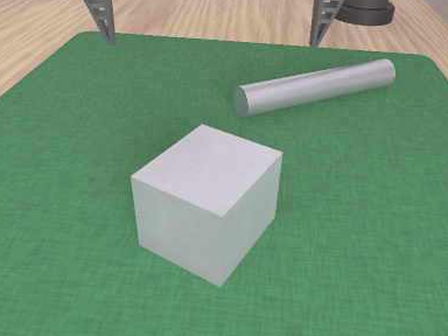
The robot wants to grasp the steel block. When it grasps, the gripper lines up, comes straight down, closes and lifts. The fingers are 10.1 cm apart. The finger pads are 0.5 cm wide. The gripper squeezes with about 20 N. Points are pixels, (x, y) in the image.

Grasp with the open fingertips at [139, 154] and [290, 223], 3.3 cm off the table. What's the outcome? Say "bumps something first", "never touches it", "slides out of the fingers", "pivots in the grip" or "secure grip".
secure grip
